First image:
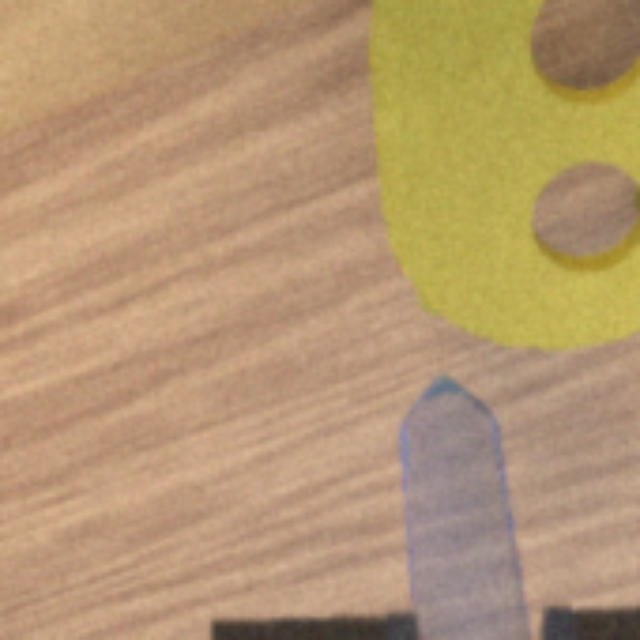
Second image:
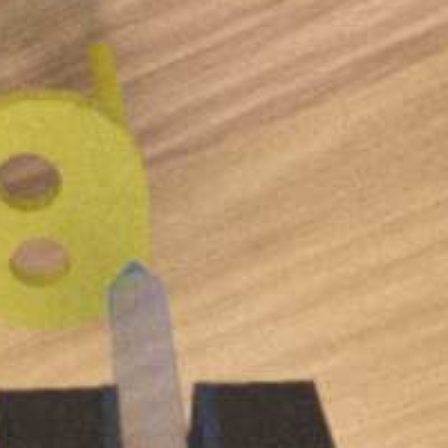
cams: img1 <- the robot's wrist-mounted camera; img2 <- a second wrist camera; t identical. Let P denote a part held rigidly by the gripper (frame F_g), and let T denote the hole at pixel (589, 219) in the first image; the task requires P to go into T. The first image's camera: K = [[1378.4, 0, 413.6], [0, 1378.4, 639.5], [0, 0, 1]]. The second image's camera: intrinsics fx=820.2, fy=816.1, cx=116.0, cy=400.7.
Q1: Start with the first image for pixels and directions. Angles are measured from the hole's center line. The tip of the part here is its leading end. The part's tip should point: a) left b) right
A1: b
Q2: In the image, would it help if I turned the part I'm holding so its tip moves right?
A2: Yes
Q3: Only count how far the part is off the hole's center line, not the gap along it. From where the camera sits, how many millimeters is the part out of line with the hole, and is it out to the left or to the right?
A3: 16.0 mm, to the left
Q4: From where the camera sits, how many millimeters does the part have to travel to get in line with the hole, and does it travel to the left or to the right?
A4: 16.0 mm, to the right
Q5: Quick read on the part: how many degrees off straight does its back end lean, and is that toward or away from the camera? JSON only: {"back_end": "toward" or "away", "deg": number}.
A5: {"back_end": "away", "deg": 3.7}
